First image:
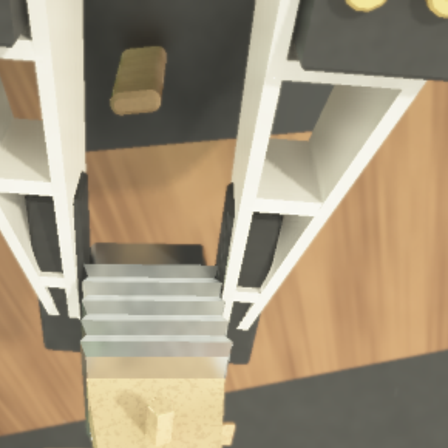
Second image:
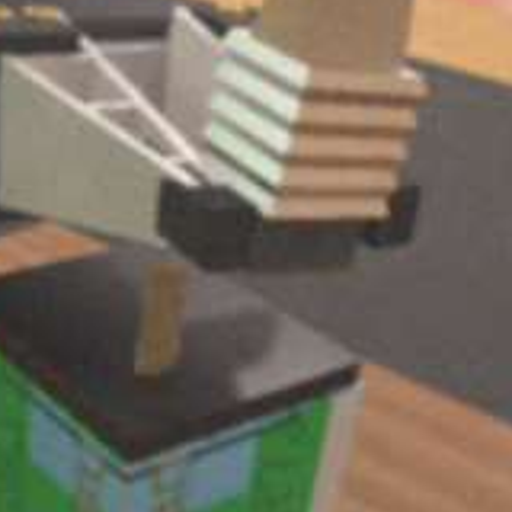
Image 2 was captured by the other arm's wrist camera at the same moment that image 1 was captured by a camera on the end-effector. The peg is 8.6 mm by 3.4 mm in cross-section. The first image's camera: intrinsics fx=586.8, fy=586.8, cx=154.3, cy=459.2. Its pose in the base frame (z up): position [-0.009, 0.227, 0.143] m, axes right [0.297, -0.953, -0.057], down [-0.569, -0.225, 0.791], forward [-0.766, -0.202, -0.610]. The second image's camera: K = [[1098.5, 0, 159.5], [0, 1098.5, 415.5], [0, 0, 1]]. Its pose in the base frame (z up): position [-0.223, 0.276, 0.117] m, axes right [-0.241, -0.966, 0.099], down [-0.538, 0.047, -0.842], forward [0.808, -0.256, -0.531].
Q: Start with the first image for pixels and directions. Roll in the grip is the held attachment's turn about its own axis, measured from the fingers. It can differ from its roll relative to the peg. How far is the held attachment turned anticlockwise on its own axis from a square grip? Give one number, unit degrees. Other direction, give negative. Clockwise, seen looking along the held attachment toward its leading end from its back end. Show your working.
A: Across its leading end, its midline runs from (92, 277) to (200, 279)
Square in the fingers, that would run from (92, 277) to (200, 279)
So it's rolled about 0°
Answer: 0
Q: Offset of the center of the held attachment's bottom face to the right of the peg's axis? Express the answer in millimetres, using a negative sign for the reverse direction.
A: 6.3
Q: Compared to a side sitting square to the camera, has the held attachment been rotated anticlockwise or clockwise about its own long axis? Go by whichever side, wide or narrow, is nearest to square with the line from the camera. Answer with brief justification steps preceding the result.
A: Across its leading end, its midline runs from (92, 277) to (200, 279)
Square to the camera, that would run from (92, 281) to (201, 275)
So it's rolled about 5° clockwise
Answer: Clockwise
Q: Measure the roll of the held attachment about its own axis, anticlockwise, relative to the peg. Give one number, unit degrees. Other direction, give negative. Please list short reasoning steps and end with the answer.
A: Across its leading end, its midline runs from (92, 277) to (200, 279)
Matched to the peg, that would run from (93, 285) to (201, 271)
So it's rolled about 9° clockwise
Answer: -9
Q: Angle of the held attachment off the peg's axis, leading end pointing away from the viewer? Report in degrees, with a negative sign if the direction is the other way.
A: 0
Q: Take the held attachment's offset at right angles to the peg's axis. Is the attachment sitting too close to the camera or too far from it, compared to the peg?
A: Too far
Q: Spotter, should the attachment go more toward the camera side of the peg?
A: Yes
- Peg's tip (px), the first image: (135, 104)
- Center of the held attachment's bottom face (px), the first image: (146, 278)
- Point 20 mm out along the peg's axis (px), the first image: (124, 161)
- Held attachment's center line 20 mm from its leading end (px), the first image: (151, 352)
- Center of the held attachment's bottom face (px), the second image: (272, 253)
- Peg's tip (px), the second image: (167, 265)
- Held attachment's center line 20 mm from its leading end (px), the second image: (306, 128)
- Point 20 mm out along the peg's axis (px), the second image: (179, 156)
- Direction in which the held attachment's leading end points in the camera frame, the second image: [-0.20, 0.85, 0.49]
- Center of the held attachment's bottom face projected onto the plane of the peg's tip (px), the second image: (260, 325)
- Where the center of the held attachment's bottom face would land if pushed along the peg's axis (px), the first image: (151, 240)
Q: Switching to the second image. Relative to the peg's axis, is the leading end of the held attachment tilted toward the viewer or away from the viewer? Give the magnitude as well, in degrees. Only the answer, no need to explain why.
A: 3° toward
